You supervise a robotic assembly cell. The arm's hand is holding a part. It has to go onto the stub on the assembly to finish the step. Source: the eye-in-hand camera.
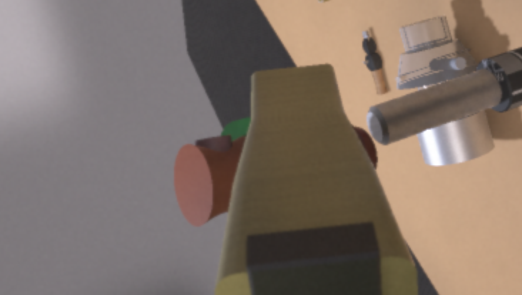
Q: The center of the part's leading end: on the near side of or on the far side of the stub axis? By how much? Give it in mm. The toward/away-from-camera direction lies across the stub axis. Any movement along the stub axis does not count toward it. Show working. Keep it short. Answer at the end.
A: Leading end at (358, 154), stub at (374, 127)
Gap along the axis ≈ 6.1 mm
Pushed straight on, it lands at (377, 147)
Its miss has a component of 4.3 px to the far side
Scale that way ≈ 1.35 px/mm
Offset = 4.3 / 1.35 = 3.2 mm
Answer: Far side, 3.2 mm

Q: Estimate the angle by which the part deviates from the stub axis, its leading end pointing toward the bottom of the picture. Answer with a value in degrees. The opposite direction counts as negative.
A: 7

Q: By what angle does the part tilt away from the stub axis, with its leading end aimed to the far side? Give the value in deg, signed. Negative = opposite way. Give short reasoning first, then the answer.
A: If it were straight, the part would be seen about 69° from end-on
It's seen about 49° from end-on
Its tail end leans 69 - 49 = 20° to the near side, so its leading end points to the far side
Answer: 20

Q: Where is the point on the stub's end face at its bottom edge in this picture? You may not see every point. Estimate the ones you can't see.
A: (380, 142)

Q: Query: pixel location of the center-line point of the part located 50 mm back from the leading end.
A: (204, 182)

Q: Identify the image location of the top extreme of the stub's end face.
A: (368, 112)

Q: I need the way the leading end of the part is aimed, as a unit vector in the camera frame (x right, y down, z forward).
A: [0.80, -0.03, 0.60]

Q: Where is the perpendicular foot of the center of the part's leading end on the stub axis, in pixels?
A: (355, 133)

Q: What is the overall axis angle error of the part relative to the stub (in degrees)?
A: 22°

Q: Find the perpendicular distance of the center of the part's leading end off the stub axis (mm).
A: 6.6 mm
